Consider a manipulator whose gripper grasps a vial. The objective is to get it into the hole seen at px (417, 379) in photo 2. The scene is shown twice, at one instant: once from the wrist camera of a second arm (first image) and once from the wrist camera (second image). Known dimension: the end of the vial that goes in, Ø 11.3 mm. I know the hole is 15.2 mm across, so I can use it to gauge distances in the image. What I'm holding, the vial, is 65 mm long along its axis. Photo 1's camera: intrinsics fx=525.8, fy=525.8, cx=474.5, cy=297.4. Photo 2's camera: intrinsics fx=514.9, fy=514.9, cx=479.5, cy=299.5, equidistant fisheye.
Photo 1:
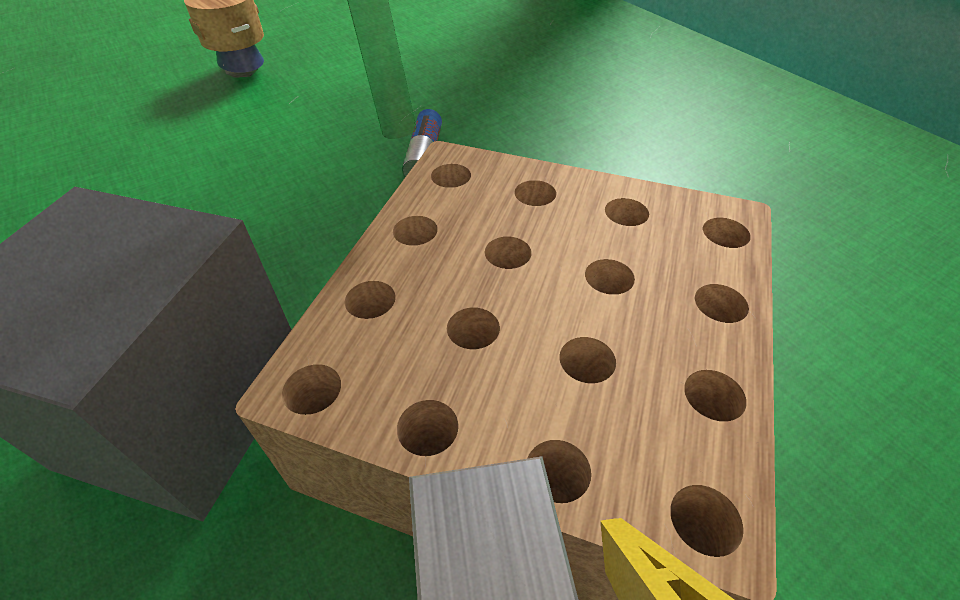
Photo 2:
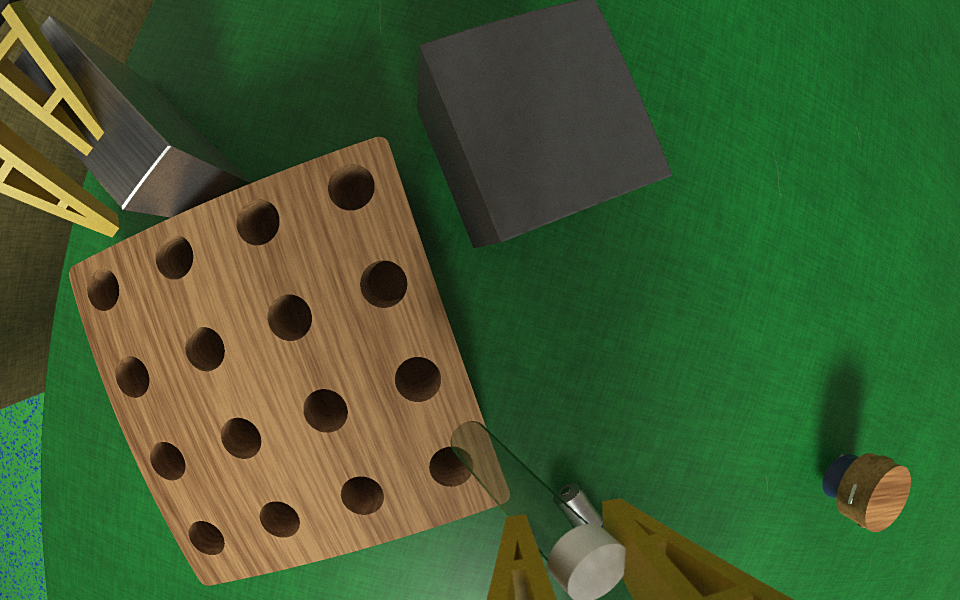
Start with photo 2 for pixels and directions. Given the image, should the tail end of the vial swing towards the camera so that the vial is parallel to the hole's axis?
Yes

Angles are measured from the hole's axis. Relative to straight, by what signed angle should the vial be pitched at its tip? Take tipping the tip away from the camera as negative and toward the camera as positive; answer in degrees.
-8°

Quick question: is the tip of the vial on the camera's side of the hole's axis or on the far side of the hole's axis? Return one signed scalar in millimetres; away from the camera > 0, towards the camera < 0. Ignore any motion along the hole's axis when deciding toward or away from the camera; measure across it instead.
13.4

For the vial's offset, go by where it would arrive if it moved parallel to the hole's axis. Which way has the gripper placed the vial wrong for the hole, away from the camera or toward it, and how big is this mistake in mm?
Away from the camera, 13.4 mm.

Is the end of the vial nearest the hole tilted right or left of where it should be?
left

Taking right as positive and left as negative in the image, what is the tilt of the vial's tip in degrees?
-14°

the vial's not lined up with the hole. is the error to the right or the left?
to the right
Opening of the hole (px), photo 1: [415, 230]
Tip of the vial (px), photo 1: [400, 133]
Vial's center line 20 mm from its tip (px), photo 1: [384, 67]
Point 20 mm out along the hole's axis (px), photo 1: [408, 181]
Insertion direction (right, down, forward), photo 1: [0.01, 0.66, 0.75]
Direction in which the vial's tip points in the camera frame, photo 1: [0.16, 0.82, 0.55]
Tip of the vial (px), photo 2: [468, 437]
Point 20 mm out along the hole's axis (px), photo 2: [418, 395]
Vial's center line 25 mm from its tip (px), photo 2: [506, 478]
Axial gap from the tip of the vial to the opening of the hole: 26.1 mm
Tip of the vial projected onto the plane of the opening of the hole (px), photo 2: [459, 411]
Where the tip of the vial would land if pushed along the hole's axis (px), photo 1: [408, 198]

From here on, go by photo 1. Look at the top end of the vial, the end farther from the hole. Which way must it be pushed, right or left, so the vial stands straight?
Right
